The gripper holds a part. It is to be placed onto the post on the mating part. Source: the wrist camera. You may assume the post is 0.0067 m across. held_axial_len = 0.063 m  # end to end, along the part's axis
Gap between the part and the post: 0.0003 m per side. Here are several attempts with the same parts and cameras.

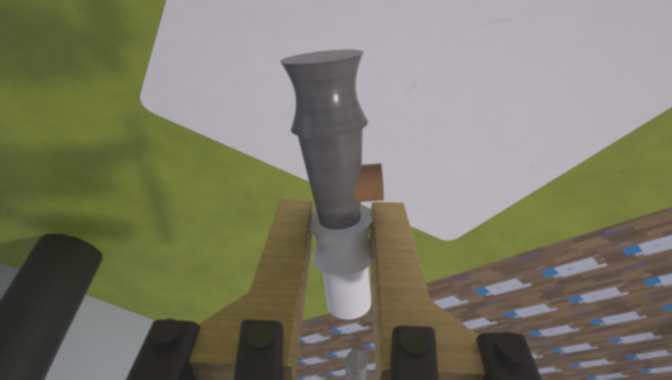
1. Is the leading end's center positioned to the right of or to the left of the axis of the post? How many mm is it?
Left, 3 mm
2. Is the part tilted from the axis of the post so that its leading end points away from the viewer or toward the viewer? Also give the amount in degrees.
Toward, 14 degrees
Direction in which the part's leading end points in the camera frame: [0.10, 0.90, 0.43]

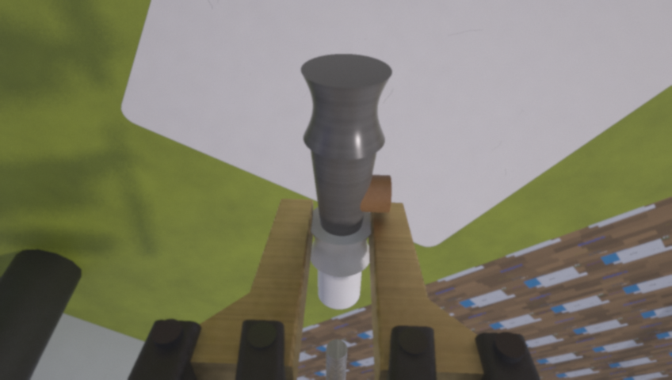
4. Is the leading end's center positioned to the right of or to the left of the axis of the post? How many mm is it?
0 mm
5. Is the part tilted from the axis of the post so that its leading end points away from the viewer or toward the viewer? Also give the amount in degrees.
0 degrees
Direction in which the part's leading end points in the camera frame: [-0.02, 0.79, 0.61]
